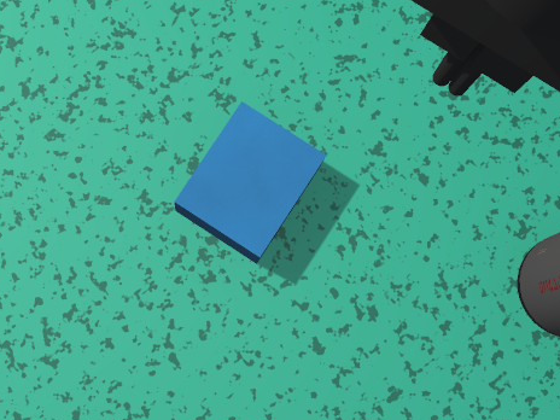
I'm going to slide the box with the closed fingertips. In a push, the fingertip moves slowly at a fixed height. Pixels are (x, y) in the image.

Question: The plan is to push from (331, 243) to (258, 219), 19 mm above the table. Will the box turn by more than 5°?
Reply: Yes
